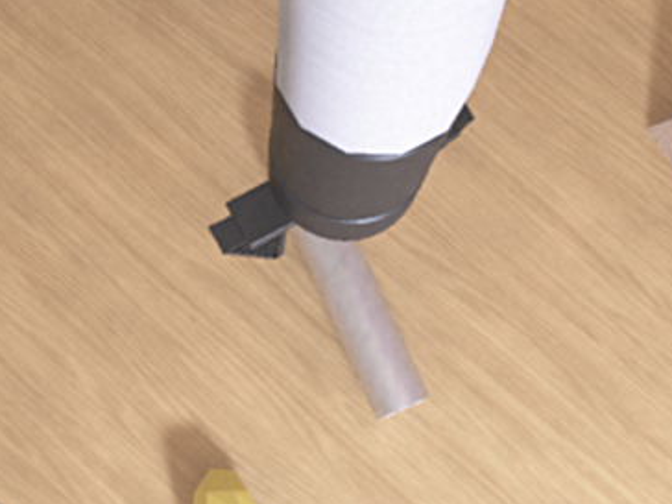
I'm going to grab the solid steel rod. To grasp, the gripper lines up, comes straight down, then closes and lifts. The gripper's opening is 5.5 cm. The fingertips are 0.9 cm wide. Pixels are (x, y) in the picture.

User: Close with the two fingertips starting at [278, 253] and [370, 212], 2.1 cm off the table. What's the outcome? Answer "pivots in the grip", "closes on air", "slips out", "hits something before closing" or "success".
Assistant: slips out
